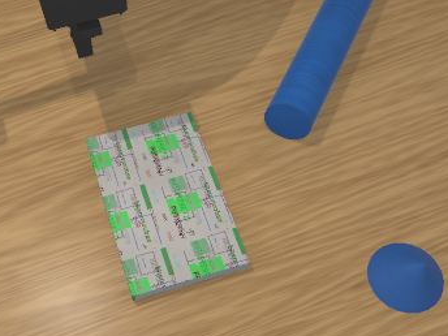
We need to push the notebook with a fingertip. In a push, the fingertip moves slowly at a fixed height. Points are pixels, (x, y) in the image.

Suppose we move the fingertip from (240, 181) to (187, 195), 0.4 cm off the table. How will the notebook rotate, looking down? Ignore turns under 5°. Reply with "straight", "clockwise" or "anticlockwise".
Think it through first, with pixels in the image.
In the image, it goes mostly left.
The center of mass is at (163, 201).
The push's line passes through the center of mass.
Pushing left, through the center of mass, slides it with almost no turn.
Answer: straight
